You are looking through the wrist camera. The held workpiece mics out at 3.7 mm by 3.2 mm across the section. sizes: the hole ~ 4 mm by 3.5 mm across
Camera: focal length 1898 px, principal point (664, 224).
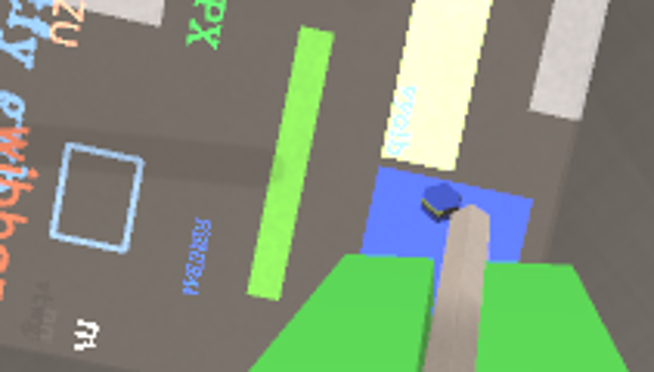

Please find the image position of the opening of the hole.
(441, 202)

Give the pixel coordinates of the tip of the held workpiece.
(470, 224)

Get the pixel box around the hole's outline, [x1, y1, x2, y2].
[420, 182, 461, 222]

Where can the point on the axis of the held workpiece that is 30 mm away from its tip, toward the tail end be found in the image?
(457, 322)

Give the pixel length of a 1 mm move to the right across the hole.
11.1

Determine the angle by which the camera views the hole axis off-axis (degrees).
14°

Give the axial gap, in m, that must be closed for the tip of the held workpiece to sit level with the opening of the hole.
Unclear from nearly end-on: roughly 0.004 to 0.023 m. A look from the side would settle it.

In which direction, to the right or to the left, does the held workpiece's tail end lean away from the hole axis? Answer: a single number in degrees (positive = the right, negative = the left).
-1

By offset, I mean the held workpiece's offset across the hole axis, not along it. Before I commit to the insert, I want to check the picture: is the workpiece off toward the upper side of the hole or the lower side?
It's off toward the upper side in the picture.

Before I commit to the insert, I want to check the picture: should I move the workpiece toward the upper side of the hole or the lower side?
Move it toward the lower side in the picture.

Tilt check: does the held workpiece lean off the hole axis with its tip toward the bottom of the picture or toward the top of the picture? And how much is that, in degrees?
Down, 2°

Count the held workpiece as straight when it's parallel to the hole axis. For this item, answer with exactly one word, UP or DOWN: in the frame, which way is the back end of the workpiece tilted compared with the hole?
UP

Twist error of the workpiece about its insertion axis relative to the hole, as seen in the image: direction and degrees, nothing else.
counterclockwise 10°

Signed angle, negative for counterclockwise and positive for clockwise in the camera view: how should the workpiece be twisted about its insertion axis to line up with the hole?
10°

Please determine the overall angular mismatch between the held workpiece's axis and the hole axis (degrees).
2°
